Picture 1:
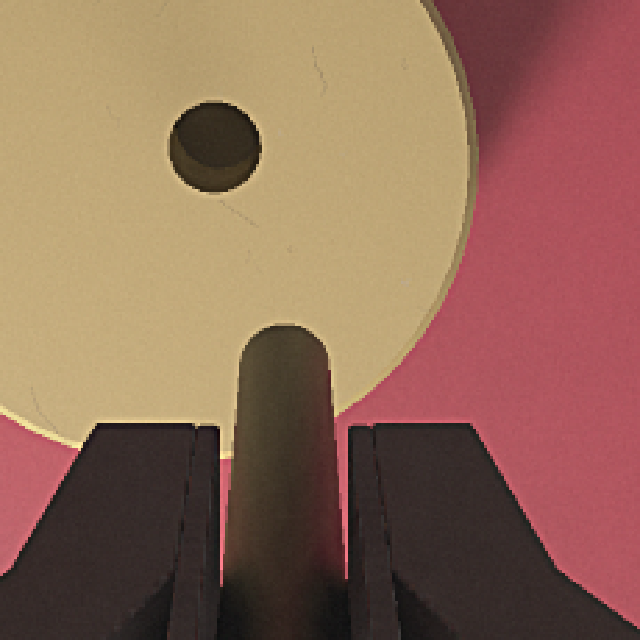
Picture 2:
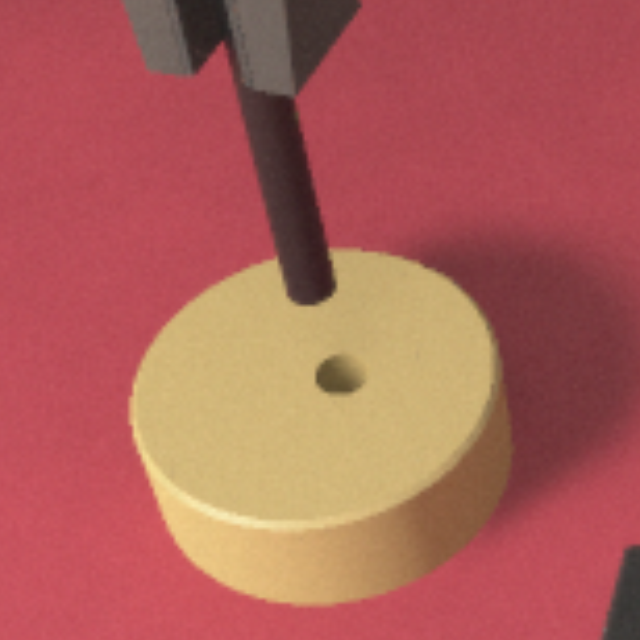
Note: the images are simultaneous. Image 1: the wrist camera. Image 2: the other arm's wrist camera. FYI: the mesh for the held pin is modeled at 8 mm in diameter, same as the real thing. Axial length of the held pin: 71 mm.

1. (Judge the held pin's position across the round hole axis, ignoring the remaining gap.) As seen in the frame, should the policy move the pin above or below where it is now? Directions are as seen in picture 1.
Above

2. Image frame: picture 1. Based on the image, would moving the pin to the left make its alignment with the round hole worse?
No

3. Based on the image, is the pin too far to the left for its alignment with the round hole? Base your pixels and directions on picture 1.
No

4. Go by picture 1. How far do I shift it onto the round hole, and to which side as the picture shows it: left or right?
7.4 mm to the left
